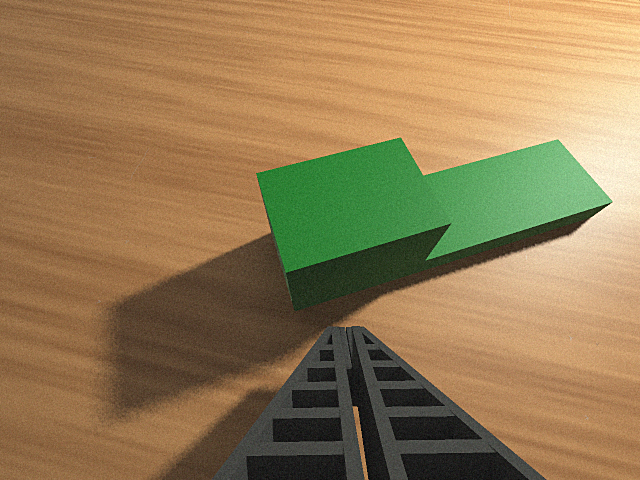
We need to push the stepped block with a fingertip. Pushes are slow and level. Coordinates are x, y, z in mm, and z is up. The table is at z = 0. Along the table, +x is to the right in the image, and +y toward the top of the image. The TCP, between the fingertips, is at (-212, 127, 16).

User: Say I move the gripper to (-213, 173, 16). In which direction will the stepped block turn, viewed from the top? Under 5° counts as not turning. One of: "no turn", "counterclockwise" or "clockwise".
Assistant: clockwise

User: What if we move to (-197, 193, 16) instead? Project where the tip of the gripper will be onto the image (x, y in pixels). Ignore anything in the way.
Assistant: (372, 192)
